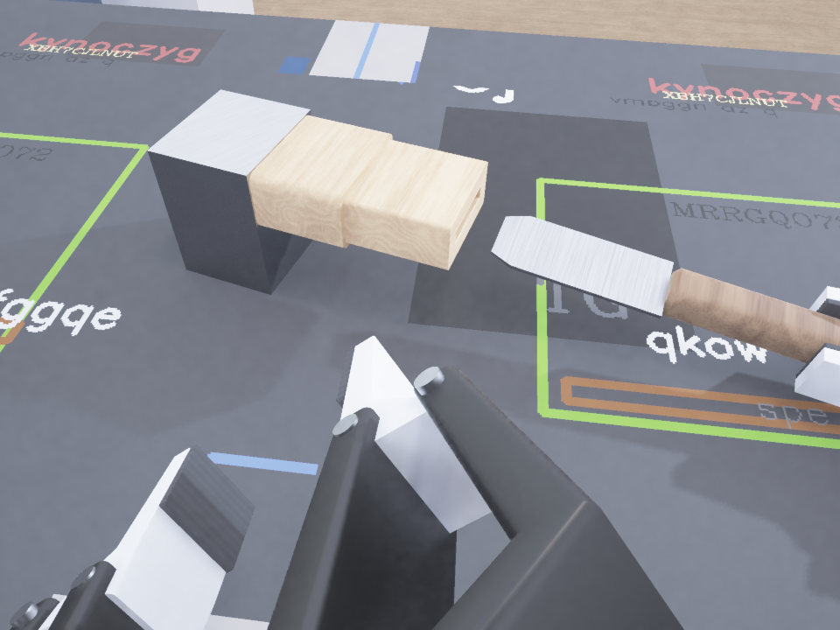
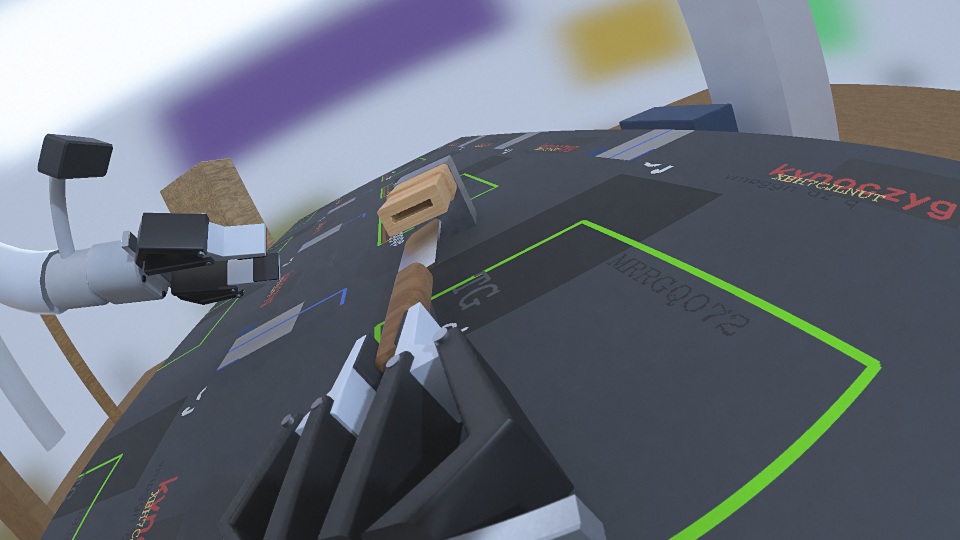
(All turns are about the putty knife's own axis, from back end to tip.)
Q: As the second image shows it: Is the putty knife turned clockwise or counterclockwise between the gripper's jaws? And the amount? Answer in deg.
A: 0°

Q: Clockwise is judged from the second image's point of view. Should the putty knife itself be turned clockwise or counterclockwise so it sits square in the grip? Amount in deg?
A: 0°

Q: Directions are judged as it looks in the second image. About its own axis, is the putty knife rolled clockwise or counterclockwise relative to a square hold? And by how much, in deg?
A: 0°
